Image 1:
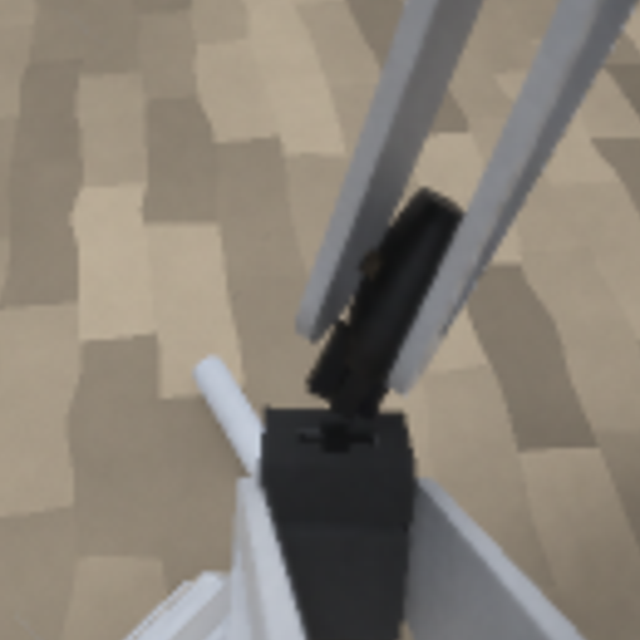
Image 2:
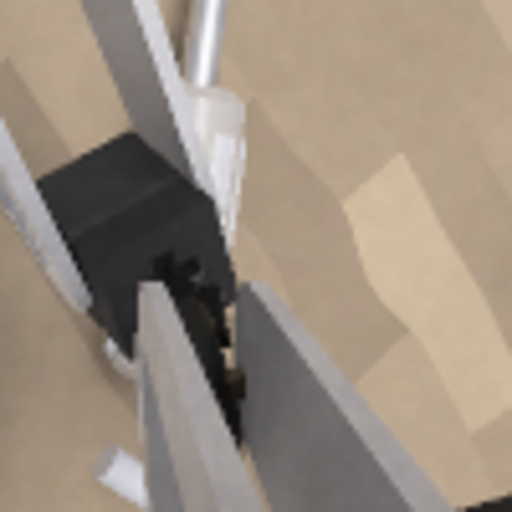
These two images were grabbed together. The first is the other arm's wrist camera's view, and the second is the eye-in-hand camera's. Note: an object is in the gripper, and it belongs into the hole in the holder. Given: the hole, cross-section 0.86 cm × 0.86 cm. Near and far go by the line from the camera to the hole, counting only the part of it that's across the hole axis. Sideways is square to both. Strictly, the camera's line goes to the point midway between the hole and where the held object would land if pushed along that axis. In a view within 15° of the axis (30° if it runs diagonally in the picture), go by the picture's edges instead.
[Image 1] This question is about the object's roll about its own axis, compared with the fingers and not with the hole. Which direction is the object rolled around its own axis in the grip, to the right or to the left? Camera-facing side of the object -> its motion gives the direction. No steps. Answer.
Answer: Right
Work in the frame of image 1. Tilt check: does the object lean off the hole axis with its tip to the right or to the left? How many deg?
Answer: 24° left
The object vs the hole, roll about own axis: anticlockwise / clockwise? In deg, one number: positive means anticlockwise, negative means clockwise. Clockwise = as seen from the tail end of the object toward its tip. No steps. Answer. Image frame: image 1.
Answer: 1
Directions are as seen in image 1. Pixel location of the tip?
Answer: (338, 402)
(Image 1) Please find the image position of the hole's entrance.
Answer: (336, 436)
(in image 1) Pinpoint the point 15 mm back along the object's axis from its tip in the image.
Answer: (399, 287)
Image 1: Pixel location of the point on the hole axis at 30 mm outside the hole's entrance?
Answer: (347, 175)
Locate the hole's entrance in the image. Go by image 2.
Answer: (171, 282)
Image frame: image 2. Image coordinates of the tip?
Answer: (187, 299)
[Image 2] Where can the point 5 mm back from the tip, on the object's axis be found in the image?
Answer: (191, 327)
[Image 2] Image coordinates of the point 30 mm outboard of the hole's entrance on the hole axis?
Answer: (305, 417)
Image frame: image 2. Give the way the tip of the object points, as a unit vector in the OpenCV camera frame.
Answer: [-0.01, -0.62, 0.79]
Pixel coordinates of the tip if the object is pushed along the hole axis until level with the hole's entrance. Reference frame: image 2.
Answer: (171, 283)
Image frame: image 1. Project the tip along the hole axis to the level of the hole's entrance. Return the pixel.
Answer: (336, 436)
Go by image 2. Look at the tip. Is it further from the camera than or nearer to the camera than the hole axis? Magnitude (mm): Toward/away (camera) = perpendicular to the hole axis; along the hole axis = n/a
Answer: 0.1 mm further
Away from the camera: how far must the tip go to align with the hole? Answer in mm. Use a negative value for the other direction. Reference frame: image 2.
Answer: -0.1
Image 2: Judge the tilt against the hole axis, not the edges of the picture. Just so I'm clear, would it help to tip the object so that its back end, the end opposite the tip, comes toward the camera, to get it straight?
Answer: No
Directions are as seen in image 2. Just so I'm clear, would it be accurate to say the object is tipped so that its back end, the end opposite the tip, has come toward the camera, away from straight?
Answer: Yes
